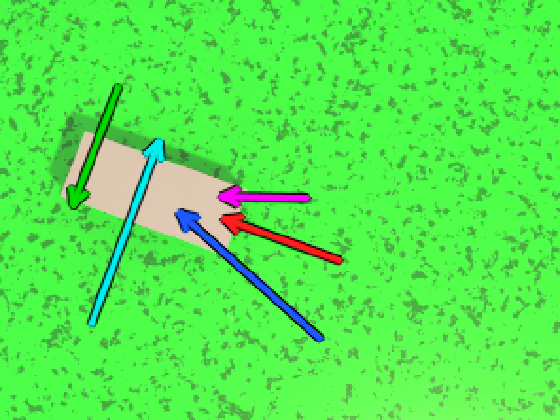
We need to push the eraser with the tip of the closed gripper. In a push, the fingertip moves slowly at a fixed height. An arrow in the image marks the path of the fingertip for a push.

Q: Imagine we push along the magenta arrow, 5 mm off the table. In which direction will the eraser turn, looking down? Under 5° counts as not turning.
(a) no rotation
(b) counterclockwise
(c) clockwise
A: a
